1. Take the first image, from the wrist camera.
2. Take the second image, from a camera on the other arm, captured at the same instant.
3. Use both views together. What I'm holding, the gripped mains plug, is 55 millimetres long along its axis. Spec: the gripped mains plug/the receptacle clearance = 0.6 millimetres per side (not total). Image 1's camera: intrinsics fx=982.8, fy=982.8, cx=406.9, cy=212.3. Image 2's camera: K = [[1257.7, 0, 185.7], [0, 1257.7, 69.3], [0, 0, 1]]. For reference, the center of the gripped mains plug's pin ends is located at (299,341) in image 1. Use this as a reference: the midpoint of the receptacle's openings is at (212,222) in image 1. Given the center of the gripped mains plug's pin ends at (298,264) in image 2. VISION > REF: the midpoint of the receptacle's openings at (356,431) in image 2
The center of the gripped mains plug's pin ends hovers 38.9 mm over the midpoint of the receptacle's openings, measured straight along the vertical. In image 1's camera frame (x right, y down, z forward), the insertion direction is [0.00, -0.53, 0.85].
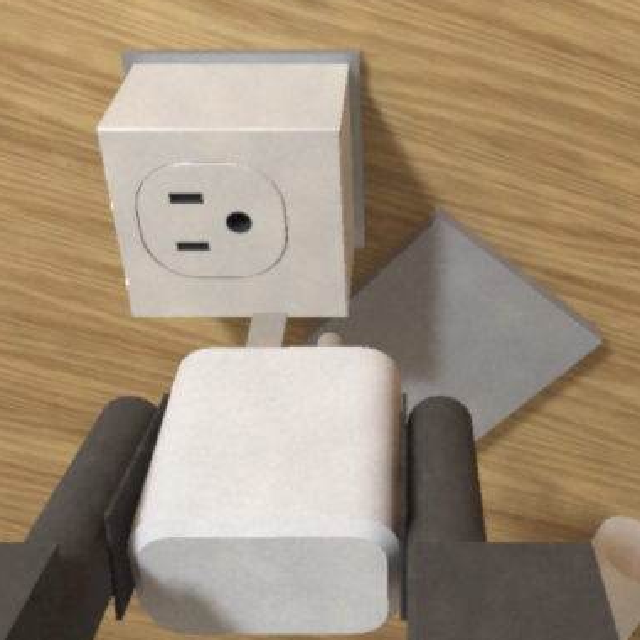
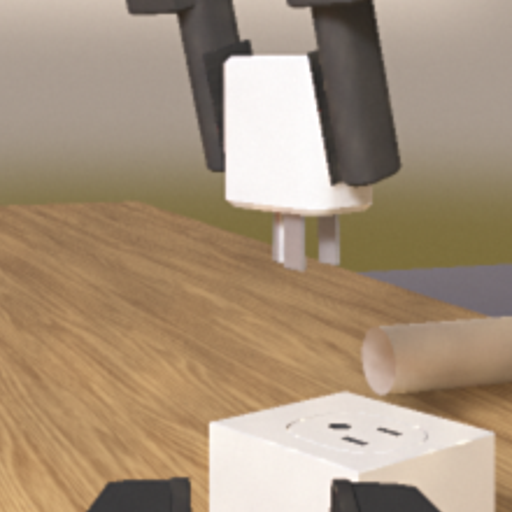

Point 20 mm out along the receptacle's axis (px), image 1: (196,275)
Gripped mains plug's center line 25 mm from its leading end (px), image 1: (286,434)
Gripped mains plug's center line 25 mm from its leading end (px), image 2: (297,170)
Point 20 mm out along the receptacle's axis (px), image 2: (357,351)
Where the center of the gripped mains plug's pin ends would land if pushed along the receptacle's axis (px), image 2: (297,410)
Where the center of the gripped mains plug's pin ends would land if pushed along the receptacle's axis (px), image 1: (315,229)

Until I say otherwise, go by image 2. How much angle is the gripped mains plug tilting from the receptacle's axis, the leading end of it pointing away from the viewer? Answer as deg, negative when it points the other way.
+1

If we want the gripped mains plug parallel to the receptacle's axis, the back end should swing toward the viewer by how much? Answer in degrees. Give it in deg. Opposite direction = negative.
-1

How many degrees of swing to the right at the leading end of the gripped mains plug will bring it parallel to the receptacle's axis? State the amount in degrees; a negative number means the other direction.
-1
